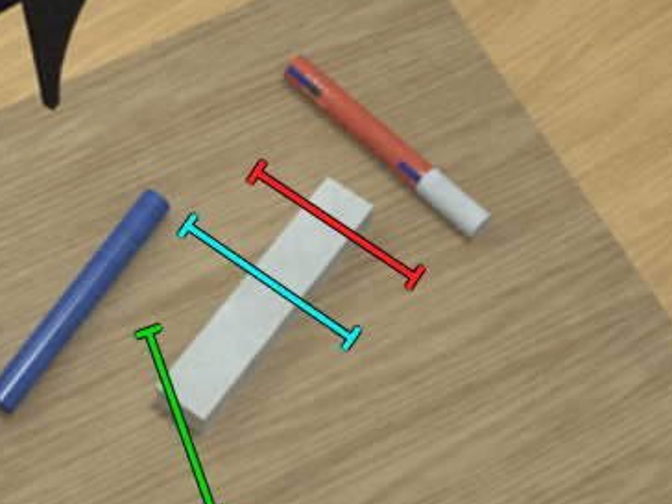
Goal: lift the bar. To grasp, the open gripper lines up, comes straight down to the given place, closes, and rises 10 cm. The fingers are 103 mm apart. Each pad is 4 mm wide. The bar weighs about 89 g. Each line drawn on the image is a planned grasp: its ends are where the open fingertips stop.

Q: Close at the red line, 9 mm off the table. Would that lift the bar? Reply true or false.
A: true
